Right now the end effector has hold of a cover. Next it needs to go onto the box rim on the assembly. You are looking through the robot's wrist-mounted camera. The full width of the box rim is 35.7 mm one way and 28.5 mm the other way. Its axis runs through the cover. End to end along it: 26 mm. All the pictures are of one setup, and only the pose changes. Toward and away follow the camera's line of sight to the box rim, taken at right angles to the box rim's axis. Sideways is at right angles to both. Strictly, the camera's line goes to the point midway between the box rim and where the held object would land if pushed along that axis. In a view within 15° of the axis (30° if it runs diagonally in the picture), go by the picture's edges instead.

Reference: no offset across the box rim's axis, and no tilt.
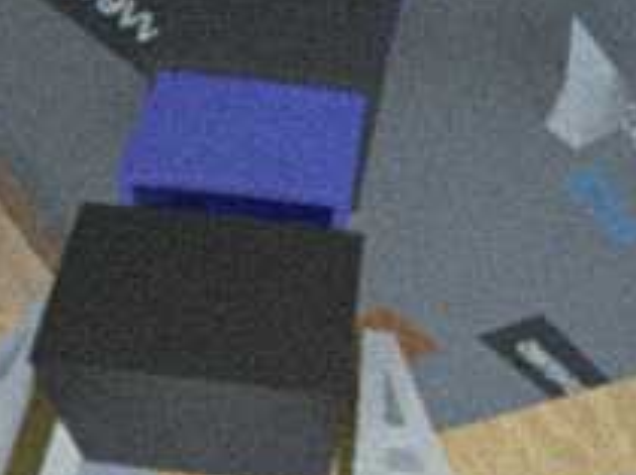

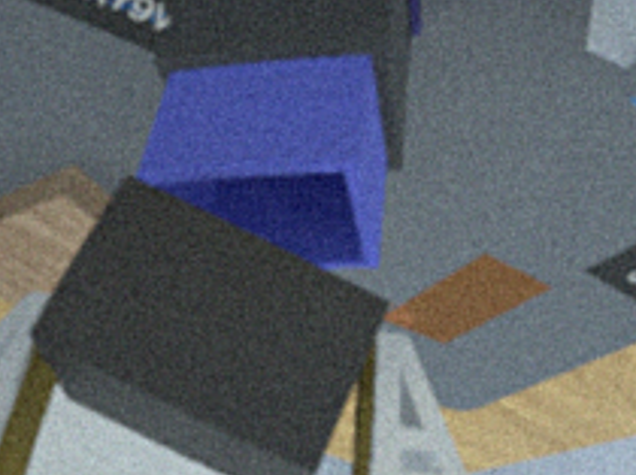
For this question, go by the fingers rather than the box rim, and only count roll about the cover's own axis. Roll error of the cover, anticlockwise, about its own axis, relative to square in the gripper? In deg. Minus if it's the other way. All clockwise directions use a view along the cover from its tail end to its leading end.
-8
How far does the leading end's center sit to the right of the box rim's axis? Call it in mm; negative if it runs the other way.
-1.1
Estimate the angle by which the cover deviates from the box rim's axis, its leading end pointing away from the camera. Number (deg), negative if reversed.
-7
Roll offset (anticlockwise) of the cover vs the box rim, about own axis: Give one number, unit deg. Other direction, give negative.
-23
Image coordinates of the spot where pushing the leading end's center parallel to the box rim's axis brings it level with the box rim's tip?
(258, 214)

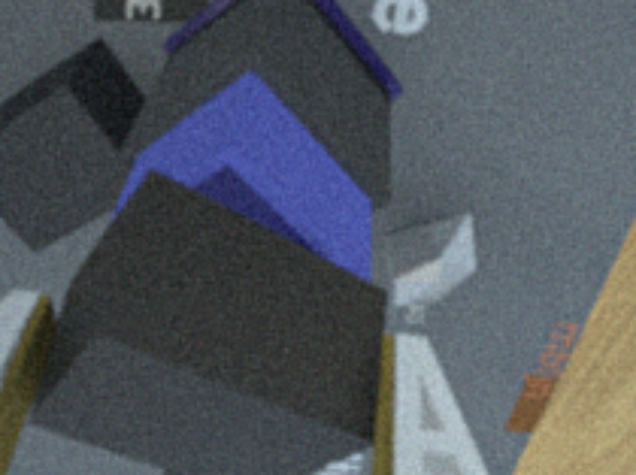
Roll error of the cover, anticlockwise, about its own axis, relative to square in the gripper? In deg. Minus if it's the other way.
-31
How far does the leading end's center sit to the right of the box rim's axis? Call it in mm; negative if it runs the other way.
-2.0
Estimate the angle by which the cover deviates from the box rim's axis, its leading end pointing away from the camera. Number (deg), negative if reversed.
-11
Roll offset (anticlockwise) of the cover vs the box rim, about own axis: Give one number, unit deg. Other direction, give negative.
15
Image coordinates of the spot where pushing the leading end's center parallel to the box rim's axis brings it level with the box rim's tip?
(226, 256)

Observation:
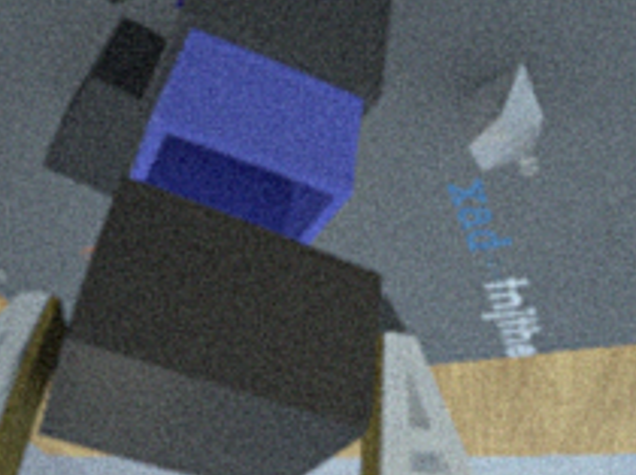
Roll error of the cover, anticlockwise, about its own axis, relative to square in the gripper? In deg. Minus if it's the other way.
-22
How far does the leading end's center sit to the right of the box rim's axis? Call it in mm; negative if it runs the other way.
1.0
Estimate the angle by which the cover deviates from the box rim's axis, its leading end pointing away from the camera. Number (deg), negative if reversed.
2
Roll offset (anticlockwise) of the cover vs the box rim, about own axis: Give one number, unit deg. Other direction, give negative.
-1
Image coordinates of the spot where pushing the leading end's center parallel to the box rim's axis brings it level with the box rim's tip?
(238, 181)

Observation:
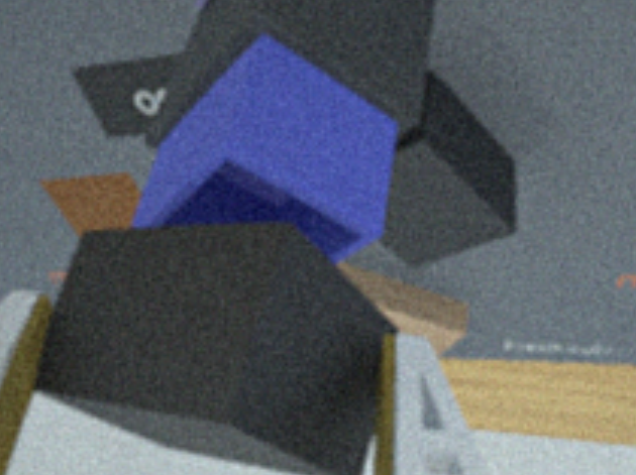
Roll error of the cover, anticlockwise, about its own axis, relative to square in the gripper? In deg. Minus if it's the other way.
33
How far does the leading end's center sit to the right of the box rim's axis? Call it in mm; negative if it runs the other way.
0.9
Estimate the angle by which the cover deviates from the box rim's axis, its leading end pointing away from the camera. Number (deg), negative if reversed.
-12
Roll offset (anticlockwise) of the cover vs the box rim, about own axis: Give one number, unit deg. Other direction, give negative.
-25
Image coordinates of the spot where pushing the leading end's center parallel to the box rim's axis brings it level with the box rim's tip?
(250, 237)

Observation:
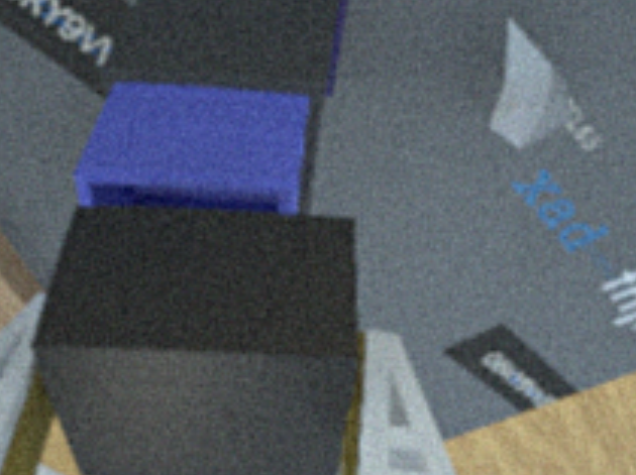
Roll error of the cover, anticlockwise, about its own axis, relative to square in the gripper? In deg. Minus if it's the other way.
0
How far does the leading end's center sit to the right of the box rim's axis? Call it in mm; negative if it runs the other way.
6.5
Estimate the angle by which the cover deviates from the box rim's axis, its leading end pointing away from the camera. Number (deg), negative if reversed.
5
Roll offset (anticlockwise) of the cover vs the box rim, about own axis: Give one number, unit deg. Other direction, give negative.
0
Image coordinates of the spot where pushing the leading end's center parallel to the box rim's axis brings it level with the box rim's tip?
(225, 235)
